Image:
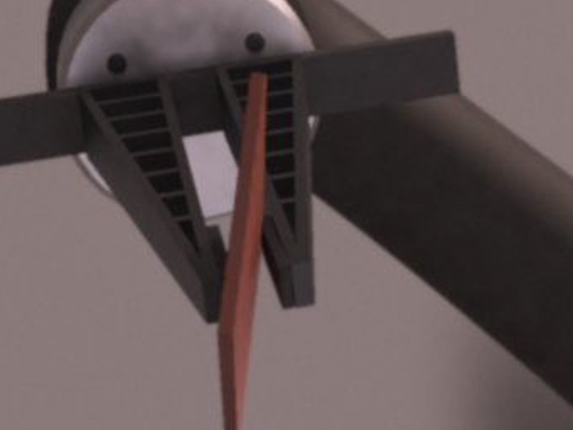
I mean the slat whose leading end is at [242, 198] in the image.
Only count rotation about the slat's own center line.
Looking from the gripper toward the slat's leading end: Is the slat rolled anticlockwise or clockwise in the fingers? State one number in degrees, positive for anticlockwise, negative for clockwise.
17

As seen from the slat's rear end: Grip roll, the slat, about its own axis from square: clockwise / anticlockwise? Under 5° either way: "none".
Anticlockwise

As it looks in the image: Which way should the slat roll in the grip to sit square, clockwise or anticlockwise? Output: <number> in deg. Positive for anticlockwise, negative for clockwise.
17

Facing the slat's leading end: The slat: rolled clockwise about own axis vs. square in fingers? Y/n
Yes
